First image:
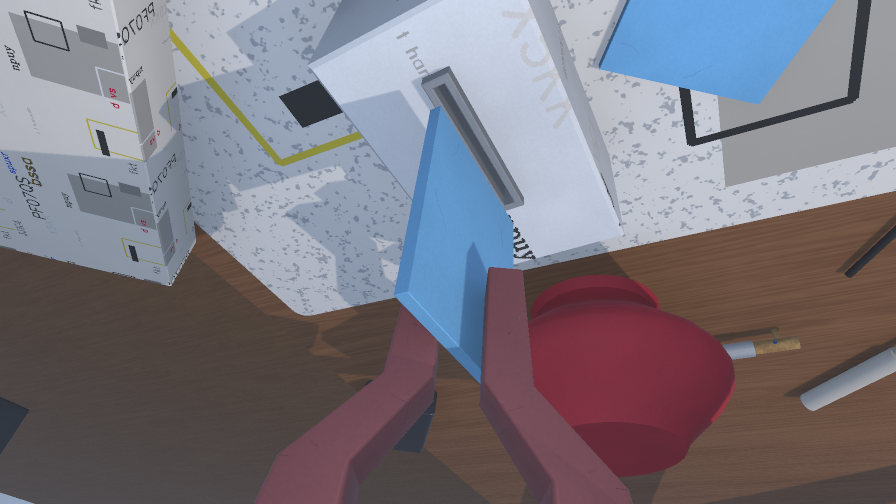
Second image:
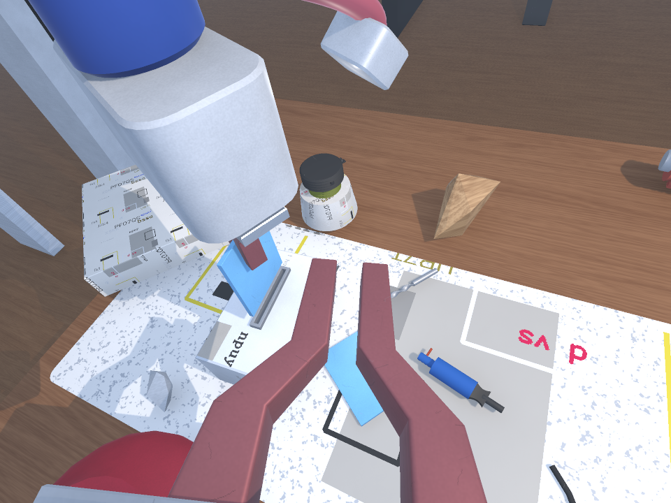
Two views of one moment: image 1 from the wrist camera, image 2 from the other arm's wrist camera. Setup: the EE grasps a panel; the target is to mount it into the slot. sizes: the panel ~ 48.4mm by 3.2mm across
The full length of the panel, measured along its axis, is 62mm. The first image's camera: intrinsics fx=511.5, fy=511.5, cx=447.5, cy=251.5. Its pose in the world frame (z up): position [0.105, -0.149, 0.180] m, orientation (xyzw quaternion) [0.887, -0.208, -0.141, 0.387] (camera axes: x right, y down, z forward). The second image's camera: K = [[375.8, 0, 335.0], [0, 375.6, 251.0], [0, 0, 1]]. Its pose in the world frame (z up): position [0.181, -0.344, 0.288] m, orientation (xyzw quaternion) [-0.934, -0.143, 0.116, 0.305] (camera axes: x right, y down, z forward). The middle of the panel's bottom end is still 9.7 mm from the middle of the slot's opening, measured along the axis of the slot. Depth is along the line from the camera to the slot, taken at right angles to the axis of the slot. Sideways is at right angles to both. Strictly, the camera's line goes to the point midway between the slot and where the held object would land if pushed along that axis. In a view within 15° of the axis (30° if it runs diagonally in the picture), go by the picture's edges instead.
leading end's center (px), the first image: (475, 171)
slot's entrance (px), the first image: (477, 151)
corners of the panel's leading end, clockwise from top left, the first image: (430, 109), (440, 105), (513, 223), (504, 226)
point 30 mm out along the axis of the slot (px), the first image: (471, 220)
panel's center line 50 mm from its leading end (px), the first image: (464, 310)
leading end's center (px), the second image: (266, 287)
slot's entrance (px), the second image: (270, 294)
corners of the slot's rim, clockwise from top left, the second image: (281, 268), (285, 269), (258, 323), (253, 322)
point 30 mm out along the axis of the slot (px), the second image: (259, 272)
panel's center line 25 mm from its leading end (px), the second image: (256, 268)
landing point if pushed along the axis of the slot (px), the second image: (270, 294)
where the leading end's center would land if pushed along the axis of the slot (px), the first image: (477, 151)
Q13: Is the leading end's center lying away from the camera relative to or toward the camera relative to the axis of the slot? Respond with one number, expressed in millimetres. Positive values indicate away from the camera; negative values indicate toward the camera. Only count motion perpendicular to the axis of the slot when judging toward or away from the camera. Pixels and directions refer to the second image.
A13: -0.1
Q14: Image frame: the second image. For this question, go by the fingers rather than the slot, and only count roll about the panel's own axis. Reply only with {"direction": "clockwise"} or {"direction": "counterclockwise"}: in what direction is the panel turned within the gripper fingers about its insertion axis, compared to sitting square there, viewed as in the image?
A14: {"direction": "counterclockwise"}
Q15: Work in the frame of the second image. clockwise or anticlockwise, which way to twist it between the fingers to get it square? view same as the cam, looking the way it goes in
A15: clockwise
